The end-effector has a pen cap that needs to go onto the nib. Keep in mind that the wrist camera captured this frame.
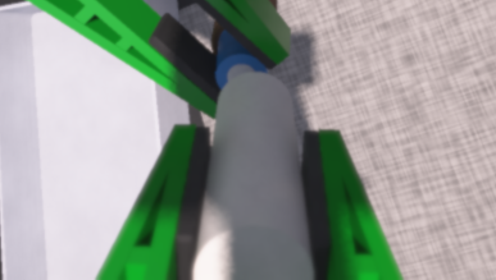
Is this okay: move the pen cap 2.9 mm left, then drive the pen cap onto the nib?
Not yet. Swing the pen cap's back end 8 deg away from the camera, pivoting on its leading end. Then make that move, and push it straight on.
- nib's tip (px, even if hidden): (239, 101)
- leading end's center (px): (255, 105)
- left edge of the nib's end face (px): (230, 100)
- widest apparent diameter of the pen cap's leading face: 74 px
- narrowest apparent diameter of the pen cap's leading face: 67 px
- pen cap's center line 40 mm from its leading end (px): (253, 263)
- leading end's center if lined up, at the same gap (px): (239, 104)
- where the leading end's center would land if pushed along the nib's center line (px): (255, 102)
